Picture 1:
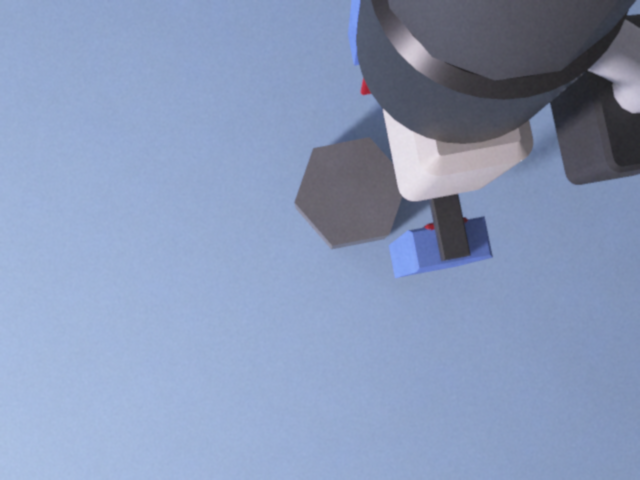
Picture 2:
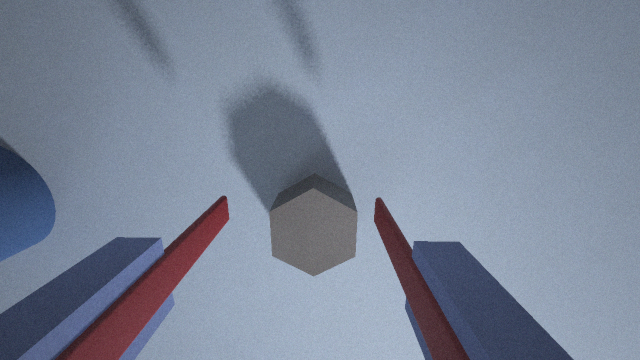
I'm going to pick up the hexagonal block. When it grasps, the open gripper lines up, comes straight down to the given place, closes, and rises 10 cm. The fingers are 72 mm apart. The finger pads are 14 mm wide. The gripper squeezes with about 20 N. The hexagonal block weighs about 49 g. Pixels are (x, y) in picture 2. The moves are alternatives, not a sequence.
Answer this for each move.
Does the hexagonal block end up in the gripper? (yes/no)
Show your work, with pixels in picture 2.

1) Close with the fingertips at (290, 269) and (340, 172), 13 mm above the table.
Way in: clear.
The fingers overlap it by 16 mm from their tips.
Width at the pads: 47 mm
Once gripped, the pads press on it about 5° from head-on.
Weight: about 49 g
Center of mass: (314, 222), 0 mm horizontally from the middle of where it's gripped
The pads can hold that.
Answer: yes

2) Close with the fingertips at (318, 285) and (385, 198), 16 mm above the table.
Way in: clear.
The fingers overlap it by 12 mm from their tips.
They meet a corner or a slope.
That's too steep for friction to hold.
Answer: no
